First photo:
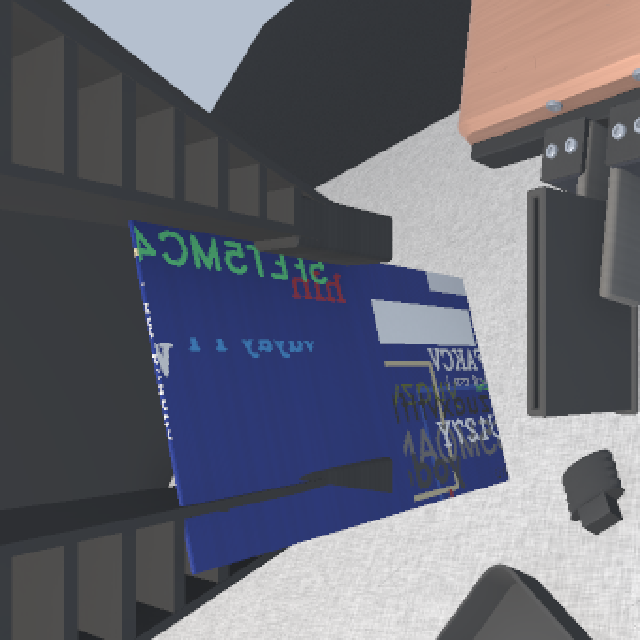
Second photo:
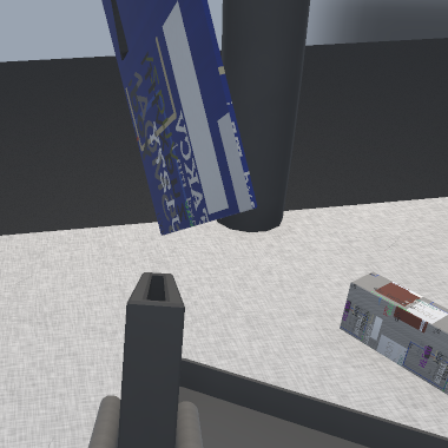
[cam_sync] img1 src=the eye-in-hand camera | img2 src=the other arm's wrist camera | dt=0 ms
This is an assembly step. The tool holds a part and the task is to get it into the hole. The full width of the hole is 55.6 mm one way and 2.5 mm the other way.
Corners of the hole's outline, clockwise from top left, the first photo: [532, 197], [538, 195], [538, 408], [532, 408]

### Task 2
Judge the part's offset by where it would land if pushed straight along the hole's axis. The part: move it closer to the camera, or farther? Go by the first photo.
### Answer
Closer
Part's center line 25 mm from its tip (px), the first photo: [423, 380]

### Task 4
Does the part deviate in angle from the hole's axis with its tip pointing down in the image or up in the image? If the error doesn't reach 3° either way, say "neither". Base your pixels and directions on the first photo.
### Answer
neither
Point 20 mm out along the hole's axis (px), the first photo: [474, 297]

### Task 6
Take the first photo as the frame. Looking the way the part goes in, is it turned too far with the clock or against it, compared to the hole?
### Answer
Against it
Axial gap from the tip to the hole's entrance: 11 mm
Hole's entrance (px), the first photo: [535, 302]

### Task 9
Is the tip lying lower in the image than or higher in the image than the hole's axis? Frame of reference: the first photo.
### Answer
Lower

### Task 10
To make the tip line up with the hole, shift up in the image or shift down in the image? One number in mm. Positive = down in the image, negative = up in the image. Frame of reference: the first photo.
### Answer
-20
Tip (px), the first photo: [484, 377]
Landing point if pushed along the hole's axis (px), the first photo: [516, 376]
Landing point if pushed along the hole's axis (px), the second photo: [194, 278]
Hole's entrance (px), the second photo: [157, 282]

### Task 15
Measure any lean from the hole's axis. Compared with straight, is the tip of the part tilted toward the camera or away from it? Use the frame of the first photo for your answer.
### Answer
The tip is tilted 18.0° away from the camera.

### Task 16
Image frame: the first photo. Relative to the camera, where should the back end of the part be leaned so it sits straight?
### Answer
Away from the camera
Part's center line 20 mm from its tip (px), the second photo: [174, 128]
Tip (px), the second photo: [198, 225]

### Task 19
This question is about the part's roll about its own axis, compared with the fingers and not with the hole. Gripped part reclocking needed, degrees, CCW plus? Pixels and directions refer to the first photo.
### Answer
-15.5°

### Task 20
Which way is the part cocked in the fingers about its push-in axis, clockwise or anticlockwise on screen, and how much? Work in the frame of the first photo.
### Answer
anticlockwise, 15.5°
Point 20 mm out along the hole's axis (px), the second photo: [165, 164]
